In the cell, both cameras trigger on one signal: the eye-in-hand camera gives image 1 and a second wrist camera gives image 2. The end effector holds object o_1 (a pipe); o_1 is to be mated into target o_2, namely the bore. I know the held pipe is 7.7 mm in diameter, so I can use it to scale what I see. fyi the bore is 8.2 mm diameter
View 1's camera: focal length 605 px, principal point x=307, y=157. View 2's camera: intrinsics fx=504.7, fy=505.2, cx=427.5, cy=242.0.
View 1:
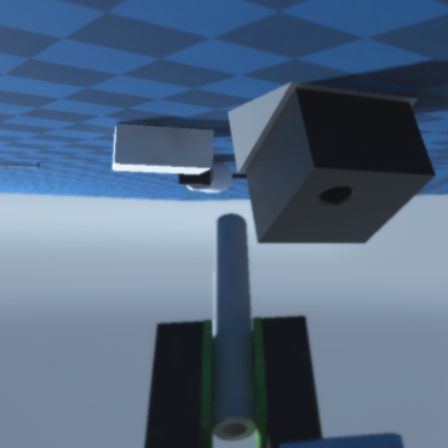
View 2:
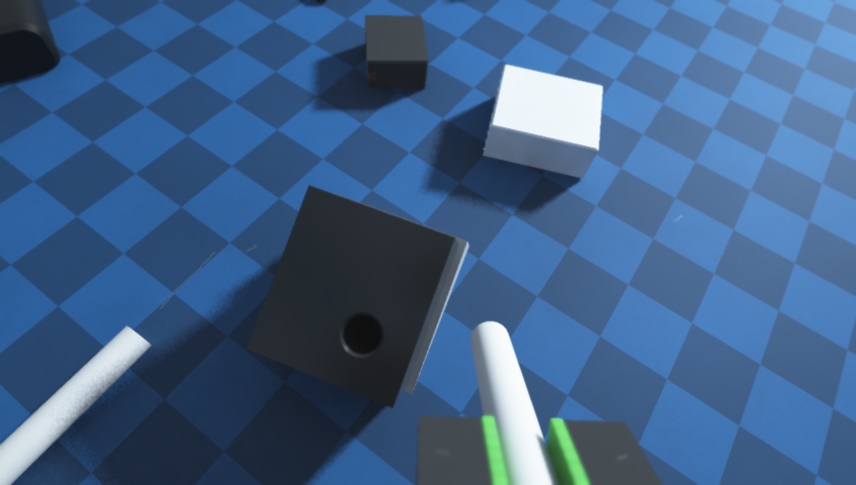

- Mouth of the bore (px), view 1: x=336, y=196
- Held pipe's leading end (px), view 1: x=230, y=225
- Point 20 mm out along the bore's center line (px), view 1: x=355, y=270
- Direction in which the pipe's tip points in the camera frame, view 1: [-0.11, -0.59, 0.80]
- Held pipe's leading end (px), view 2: x=489, y=339
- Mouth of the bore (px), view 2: x=361, y=334
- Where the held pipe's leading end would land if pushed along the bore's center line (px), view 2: x=488, y=336
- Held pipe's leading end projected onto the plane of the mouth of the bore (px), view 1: x=228, y=211

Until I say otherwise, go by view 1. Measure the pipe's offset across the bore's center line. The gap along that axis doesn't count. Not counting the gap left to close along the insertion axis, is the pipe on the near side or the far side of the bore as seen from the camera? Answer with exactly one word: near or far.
near

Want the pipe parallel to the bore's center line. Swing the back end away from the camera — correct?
Yes

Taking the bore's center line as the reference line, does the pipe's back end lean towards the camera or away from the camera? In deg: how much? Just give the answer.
21° towards

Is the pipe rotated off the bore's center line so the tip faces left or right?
Right

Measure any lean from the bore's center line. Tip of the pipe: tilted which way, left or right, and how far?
3° to the right

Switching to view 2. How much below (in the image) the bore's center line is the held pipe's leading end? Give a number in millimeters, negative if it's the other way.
0.2

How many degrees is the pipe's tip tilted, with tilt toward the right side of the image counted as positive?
-5°

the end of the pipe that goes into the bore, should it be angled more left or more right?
right

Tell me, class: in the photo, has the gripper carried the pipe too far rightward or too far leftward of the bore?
It has carried it too far rightward.
